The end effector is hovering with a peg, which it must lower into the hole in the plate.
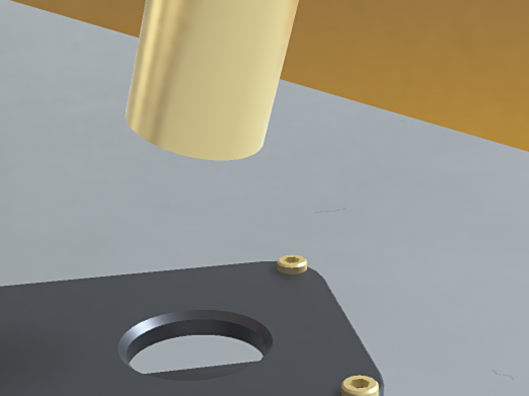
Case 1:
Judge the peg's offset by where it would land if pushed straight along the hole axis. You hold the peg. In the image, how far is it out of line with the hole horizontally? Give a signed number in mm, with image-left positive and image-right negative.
-1.7 mm
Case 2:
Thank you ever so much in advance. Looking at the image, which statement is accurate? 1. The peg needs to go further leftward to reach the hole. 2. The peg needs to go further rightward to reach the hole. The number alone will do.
1
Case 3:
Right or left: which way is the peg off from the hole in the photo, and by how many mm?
Right, 1.7 mm
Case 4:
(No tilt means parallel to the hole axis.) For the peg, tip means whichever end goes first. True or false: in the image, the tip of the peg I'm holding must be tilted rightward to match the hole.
True
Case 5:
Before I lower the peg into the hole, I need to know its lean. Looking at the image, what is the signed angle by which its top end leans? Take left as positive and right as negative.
-13°
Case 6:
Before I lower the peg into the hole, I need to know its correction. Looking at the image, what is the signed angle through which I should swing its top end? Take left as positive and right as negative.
13°
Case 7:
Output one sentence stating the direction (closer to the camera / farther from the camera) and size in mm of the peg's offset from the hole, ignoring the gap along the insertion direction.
The peg is 5.8 mm farther from the camera.
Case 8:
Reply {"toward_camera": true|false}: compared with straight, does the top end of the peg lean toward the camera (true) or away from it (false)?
{"toward_camera": true}
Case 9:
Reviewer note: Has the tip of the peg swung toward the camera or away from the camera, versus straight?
The tip has swung 9° away from the camera.
